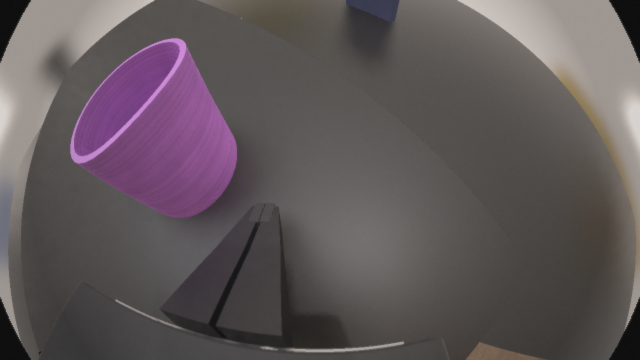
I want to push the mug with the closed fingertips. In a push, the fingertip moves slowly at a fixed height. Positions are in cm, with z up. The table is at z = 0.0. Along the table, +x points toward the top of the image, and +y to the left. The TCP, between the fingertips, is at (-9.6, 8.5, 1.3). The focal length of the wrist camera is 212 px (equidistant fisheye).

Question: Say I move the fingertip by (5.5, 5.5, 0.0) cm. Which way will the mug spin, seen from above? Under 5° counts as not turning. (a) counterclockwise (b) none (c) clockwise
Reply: a
